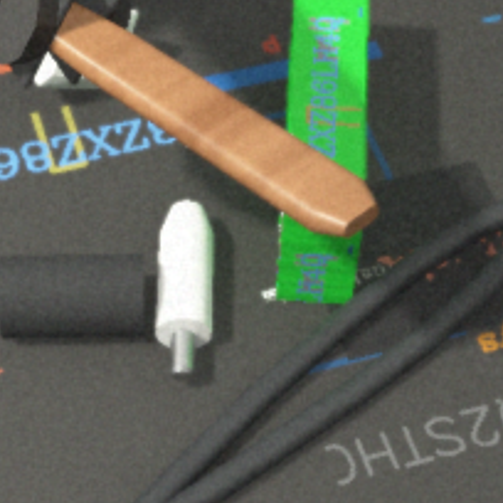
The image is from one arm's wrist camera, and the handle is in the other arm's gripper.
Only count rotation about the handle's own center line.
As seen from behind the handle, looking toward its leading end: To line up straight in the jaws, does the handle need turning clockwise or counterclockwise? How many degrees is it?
28° counterclockwise
